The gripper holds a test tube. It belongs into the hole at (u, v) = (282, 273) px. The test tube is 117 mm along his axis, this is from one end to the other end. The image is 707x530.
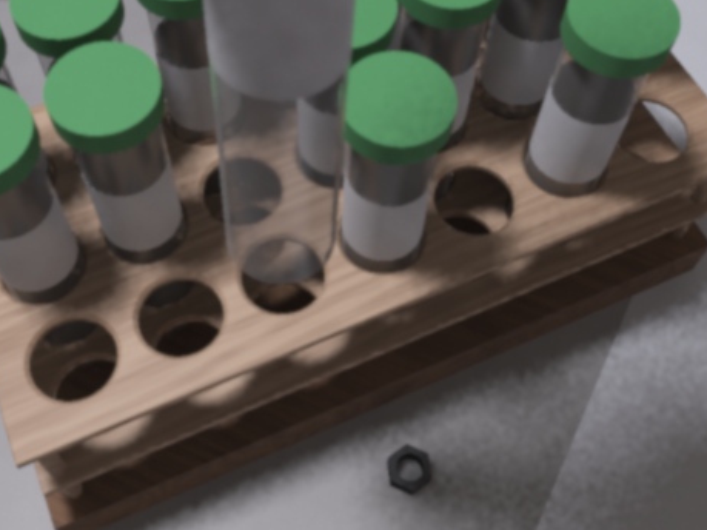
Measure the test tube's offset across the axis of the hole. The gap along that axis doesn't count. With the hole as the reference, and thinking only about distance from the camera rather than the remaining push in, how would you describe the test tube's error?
Closer to the camera than the target

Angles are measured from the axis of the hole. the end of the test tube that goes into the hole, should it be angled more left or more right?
right

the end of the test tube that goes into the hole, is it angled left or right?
left

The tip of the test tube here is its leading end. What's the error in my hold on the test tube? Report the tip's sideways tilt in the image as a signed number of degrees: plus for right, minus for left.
-2°

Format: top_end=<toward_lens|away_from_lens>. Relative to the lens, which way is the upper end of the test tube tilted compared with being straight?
top_end=away_from_lens
